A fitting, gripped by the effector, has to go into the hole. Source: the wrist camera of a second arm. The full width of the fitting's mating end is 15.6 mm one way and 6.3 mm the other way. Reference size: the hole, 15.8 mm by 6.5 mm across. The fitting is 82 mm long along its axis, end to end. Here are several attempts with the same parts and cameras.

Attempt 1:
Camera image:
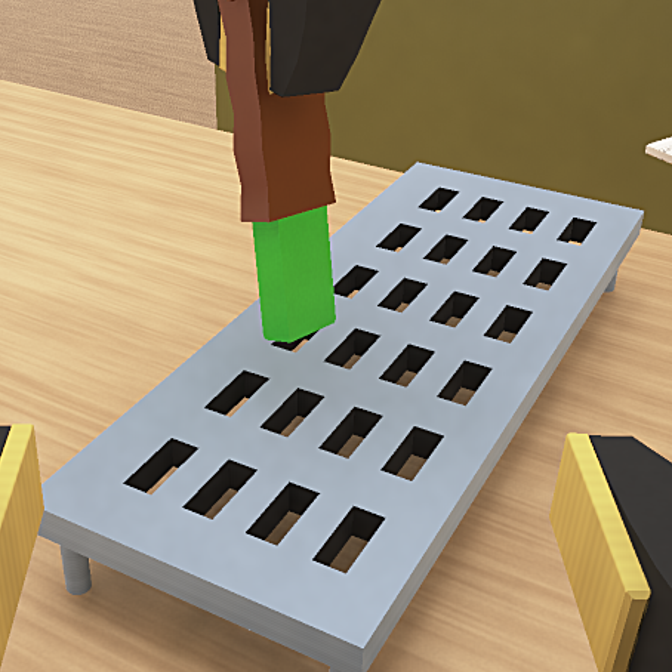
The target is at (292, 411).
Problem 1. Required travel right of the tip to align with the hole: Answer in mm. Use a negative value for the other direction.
-1
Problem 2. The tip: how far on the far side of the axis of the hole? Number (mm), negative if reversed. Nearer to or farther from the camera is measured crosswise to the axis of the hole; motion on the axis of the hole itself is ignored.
2
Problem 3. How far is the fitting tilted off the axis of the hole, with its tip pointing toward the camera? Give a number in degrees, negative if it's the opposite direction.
17
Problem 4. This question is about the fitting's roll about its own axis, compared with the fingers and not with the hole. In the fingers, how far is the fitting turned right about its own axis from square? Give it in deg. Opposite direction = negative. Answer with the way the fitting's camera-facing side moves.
22
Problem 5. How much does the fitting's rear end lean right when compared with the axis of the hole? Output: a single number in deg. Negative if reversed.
-6

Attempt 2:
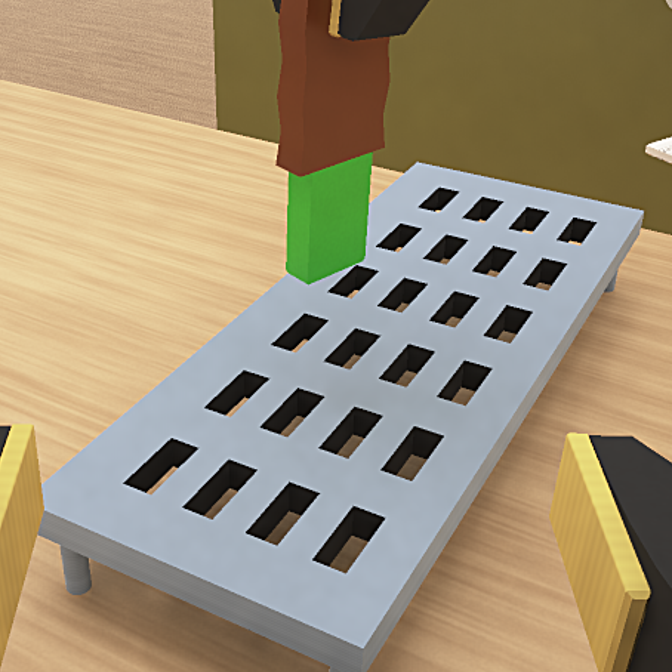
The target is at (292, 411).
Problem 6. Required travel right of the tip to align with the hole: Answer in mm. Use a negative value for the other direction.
-6
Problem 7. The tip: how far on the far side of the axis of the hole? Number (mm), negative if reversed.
11
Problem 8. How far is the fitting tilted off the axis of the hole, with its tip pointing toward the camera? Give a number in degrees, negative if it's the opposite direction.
-1
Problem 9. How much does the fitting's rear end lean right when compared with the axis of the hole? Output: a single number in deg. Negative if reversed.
1

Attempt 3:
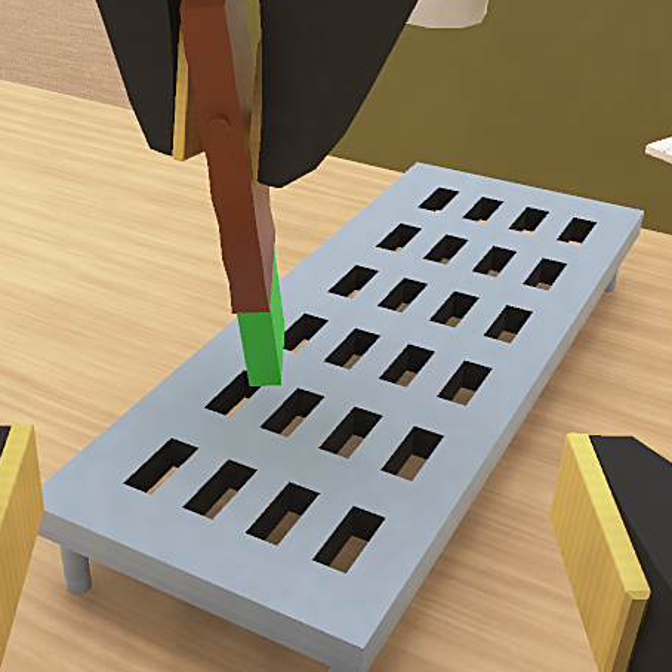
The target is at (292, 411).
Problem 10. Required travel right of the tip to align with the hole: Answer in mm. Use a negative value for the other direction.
5
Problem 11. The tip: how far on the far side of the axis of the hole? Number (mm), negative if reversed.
3
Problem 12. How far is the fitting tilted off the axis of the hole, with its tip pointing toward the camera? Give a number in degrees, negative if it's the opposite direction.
-14
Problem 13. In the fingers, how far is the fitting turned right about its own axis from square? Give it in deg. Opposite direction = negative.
27
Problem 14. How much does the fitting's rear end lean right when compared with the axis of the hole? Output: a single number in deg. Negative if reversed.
-5

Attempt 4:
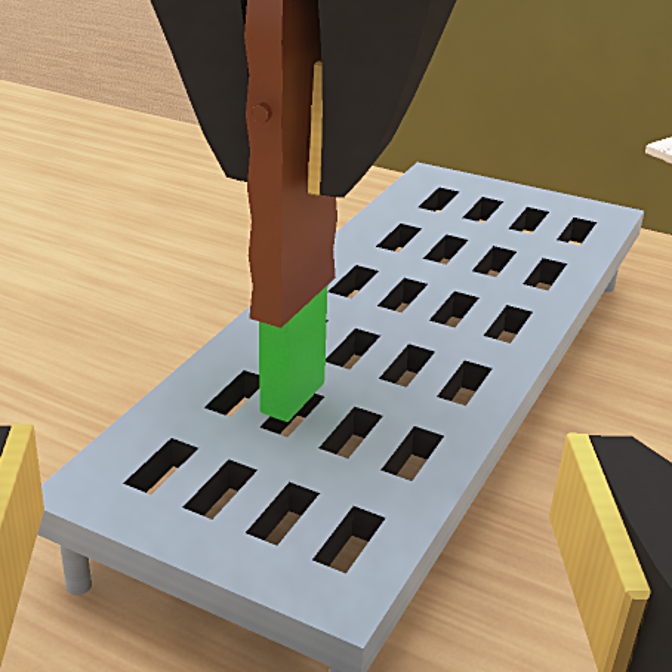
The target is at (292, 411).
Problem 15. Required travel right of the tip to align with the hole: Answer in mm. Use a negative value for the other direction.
0
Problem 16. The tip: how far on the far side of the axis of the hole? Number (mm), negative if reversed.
0
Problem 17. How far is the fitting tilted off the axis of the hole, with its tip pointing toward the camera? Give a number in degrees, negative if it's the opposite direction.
0
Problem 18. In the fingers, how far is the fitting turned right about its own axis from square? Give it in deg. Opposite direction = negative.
-9
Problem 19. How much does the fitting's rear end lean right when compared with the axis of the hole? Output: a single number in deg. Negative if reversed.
0

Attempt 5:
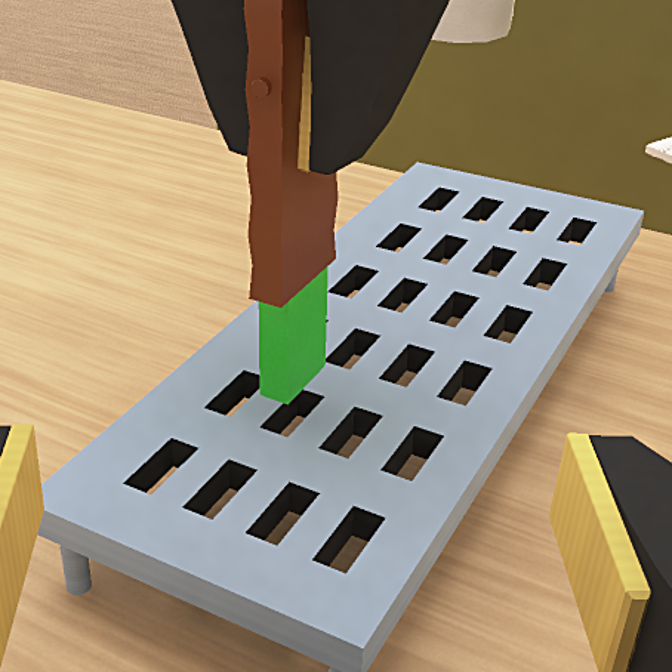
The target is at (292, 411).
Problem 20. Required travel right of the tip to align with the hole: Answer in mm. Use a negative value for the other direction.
0
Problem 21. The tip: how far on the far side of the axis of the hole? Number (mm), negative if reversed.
0
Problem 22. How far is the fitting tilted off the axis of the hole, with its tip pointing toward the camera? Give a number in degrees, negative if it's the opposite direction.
0
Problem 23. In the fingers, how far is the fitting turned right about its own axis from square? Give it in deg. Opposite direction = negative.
0
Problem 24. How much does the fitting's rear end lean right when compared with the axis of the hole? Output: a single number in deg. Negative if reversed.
0

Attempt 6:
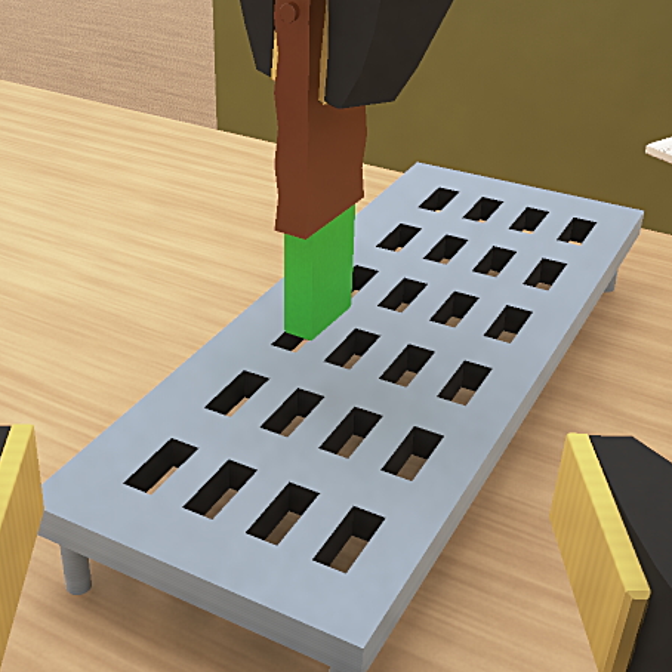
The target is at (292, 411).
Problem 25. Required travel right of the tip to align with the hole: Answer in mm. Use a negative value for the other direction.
-5
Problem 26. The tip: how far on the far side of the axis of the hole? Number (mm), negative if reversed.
8
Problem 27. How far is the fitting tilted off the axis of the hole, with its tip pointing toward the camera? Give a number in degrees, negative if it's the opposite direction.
0
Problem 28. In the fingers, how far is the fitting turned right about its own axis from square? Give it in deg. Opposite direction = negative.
21
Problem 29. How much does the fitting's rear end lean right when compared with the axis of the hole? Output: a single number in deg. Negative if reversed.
0

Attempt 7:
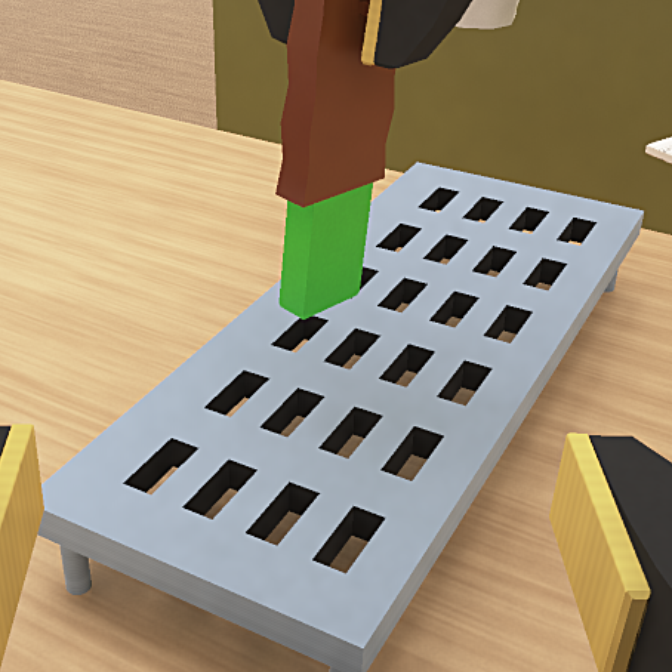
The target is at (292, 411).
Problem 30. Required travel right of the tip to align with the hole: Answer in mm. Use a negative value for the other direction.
-5
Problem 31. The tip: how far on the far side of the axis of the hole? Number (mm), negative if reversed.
-1
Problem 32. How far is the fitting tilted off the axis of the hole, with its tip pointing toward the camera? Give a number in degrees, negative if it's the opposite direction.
1
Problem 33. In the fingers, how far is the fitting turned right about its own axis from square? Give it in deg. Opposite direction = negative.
-15
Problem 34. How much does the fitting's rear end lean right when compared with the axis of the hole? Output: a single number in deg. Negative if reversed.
4

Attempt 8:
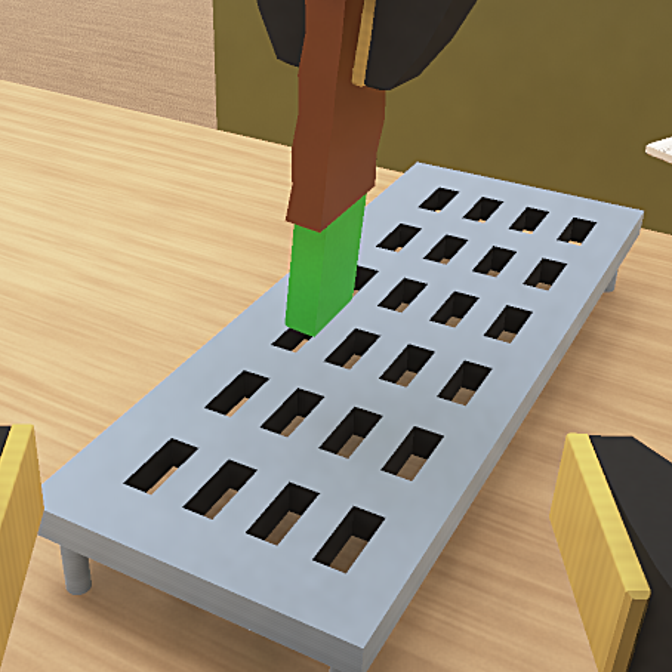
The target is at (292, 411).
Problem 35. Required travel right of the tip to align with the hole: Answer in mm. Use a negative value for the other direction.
-5
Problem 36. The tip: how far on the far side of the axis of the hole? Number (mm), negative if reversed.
-2
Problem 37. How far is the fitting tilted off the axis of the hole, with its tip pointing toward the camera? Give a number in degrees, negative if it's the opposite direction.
-3
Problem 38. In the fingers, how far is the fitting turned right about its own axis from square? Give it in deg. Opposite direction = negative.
0
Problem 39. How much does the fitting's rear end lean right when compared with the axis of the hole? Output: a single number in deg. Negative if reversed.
4
